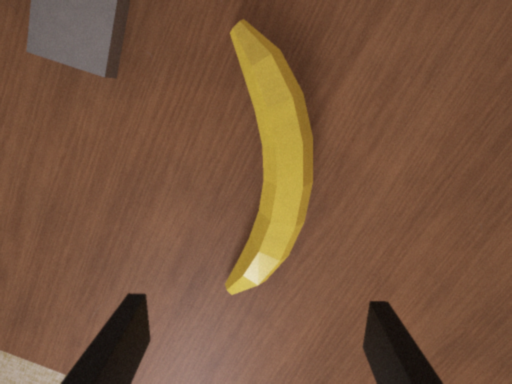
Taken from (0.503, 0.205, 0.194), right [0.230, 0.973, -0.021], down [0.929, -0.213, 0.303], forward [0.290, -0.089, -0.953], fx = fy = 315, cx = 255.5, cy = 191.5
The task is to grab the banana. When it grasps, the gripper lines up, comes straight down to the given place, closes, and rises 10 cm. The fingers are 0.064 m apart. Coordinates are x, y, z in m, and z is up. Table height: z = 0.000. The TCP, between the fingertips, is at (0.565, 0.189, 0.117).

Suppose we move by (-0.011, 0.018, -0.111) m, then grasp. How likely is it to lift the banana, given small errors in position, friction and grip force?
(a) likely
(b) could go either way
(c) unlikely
a

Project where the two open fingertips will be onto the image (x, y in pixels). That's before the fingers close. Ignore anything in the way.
(232, 175) and (336, 178)
